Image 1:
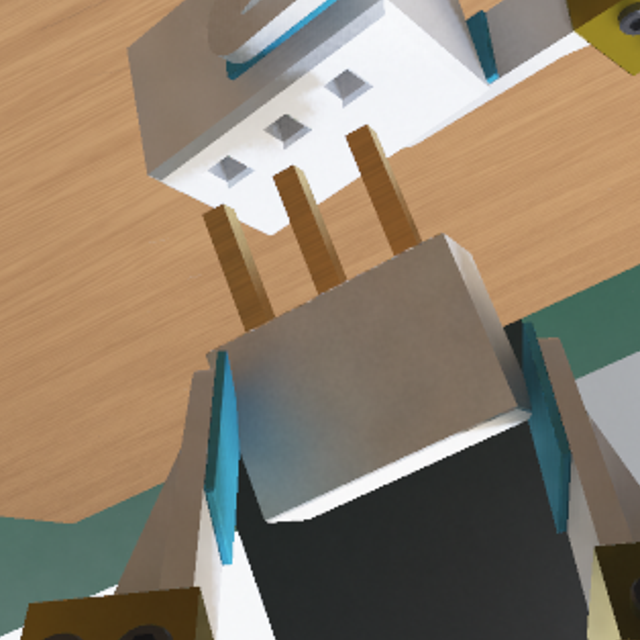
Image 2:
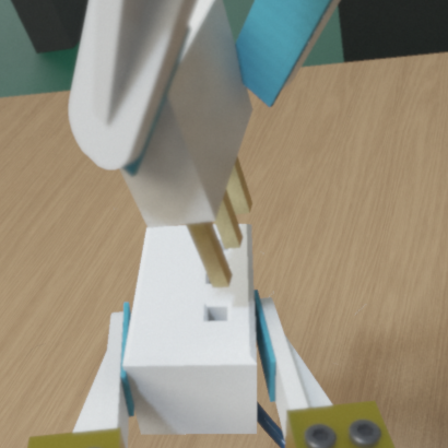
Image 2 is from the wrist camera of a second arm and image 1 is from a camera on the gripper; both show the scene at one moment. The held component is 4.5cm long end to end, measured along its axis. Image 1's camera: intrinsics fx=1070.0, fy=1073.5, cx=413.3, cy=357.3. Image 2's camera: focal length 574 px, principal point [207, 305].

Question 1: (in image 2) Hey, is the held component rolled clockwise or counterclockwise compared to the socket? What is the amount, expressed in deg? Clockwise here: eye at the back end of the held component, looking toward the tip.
clockwise, 12 degrees

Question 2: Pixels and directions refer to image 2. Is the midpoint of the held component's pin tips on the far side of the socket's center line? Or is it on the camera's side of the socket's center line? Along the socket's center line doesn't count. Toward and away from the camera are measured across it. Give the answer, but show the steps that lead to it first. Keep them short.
Image 2: tip at [234, 243], socket at [218, 275]
Image 1: tip at [288, 173], socket at [285, 132]
Let g be the gap along the axis, d the offset away from image 2's camera, and s the offset to the right in image 2
s ≈ 4.0 mm
In image 2 it looks 6.8 mm out along the axis: 0.74 g + 0.67 d - 0.01 s = 6.8
In image 1 it looks -1.0 mm across the axis (right is positive): -0.81 d - 0.58 s = -1.0
Solving: g = 10.7 mm, d = -1.6 mm
Answer: camera's side

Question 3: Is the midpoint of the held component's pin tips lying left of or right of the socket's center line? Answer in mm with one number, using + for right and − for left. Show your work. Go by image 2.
Tip at [234, 243], socket at [218, 275]
Gap along the axis ≈ 10.8 mm
Pushed straight in, it lands at [235, 279]
Its miss has a component of 16.9 px right
Scale that way ≈ 4.25 px/mm
Offset = 16.9 / 4.25 = 4.0 mm
Answer: 4.0

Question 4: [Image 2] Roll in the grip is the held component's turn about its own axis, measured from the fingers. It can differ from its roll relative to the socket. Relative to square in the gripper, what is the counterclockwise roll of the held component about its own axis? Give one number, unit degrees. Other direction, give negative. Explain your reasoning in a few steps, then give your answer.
Across its tip, its midline runs from [226, 243] to [241, 242]
Square in the fingers, that would run from [227, 241] to [240, 244]
So it's rolled about 21° counterclockwise
Answer: 21

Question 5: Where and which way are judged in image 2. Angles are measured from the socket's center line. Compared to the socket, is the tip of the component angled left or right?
Right.
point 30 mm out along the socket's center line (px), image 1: [325, 300]
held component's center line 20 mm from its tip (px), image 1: [337, 298]
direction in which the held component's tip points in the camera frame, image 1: [-0.37, -0.90, 0.23]
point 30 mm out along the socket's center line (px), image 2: [210, 163]
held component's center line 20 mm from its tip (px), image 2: [206, 167]
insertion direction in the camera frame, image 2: [0.06, 0.70, 0.71]
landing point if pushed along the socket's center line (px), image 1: [274, 115]
